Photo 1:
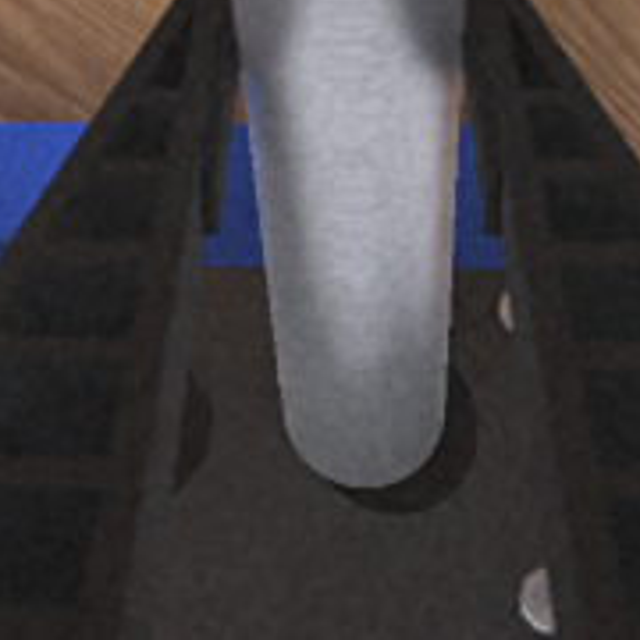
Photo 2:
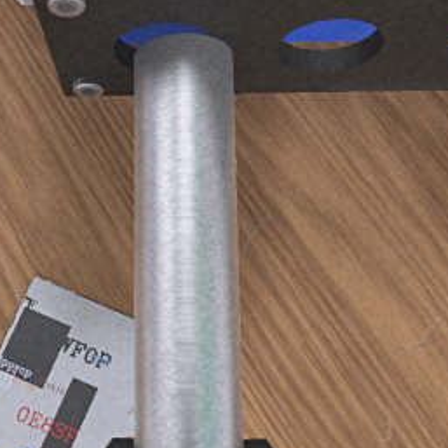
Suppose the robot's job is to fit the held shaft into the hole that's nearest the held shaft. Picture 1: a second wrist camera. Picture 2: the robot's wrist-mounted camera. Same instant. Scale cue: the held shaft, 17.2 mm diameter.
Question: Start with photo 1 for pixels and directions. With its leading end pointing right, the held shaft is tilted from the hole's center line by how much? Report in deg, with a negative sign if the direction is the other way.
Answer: 1
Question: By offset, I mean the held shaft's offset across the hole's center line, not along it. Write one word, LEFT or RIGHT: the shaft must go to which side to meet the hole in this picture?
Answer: RIGHT
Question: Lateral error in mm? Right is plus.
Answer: -3 mm
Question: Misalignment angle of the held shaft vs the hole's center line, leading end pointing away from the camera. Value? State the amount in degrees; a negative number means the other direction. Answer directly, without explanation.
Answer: -1
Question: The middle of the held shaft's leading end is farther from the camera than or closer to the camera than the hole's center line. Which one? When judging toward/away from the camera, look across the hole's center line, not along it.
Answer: farther
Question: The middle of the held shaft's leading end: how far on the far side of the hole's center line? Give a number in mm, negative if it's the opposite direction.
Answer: 2
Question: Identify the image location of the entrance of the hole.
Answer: [393, 424]
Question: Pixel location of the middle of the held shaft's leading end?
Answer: [363, 402]
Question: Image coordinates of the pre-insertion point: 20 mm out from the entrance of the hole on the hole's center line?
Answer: [395, 347]
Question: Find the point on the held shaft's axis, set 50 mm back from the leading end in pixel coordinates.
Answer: [354, 165]
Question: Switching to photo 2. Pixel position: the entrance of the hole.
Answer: [165, 50]
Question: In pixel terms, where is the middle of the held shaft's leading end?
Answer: [183, 58]
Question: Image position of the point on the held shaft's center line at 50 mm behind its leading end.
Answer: [187, 344]
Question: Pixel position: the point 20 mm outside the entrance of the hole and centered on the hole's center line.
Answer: [164, 160]
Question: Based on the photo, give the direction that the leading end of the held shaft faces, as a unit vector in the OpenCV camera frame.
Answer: [0.00, -0.98, 0.21]
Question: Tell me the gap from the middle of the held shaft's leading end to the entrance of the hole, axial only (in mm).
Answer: 0 mm
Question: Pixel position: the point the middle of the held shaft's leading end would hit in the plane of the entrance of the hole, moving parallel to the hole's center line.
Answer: [183, 56]
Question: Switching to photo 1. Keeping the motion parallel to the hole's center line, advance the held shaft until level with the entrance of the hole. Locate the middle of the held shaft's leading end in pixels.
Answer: [363, 403]
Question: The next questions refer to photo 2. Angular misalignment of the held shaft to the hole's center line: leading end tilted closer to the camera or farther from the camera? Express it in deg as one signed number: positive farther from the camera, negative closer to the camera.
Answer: -1
